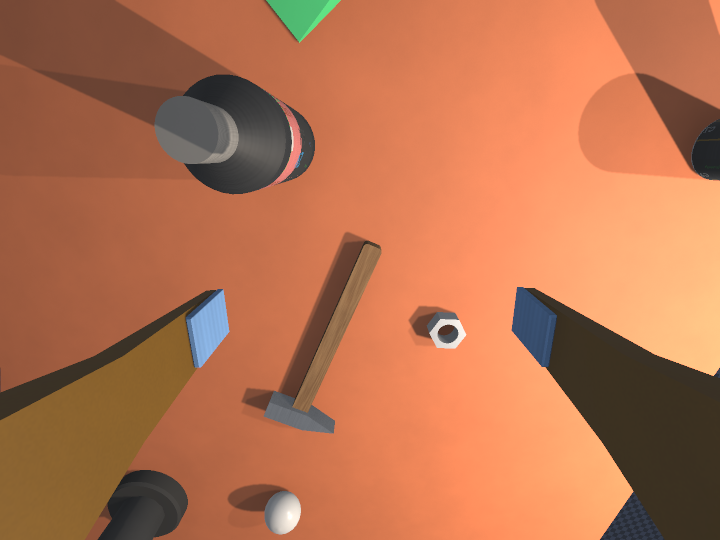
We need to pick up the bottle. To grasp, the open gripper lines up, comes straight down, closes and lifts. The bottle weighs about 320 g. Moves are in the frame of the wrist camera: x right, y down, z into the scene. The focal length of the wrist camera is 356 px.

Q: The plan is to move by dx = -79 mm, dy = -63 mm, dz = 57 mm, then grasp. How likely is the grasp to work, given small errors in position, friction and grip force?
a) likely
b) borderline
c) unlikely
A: c

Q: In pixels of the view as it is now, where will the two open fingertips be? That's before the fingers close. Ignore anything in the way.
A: (119, 180) and (317, 177)

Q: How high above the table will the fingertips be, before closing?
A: 145 mm
